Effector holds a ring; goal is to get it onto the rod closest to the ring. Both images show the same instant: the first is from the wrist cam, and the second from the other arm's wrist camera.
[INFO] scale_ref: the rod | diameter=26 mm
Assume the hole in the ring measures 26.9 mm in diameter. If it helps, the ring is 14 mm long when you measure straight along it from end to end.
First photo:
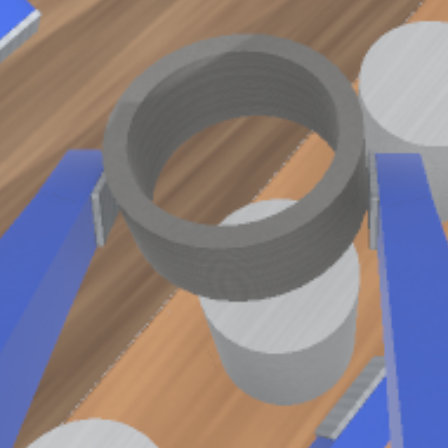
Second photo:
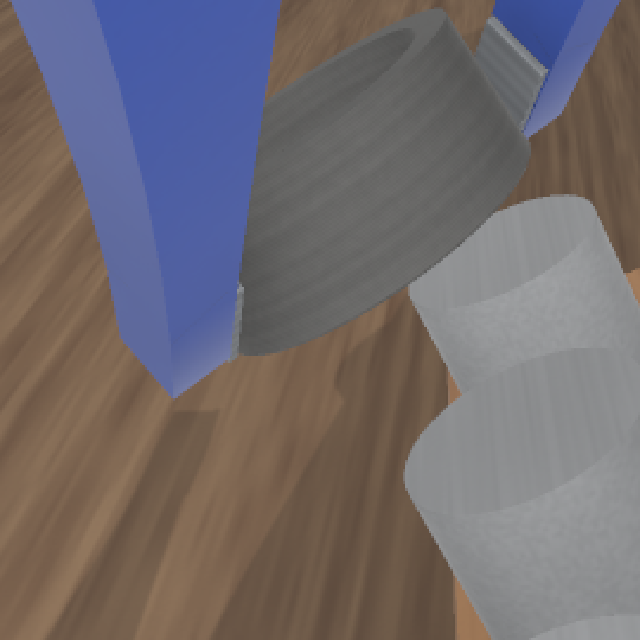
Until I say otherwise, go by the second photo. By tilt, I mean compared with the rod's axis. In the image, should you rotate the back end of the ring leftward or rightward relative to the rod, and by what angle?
Rightward, 7°
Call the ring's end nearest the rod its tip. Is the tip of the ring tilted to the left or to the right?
The tip is tilted to the right.
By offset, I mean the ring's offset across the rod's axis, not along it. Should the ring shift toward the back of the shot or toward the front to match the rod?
Toward the front
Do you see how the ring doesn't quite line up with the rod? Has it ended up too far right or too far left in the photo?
It's ended up too far left.
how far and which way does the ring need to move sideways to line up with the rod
3.9 mm right
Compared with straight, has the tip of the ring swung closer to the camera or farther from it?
closer
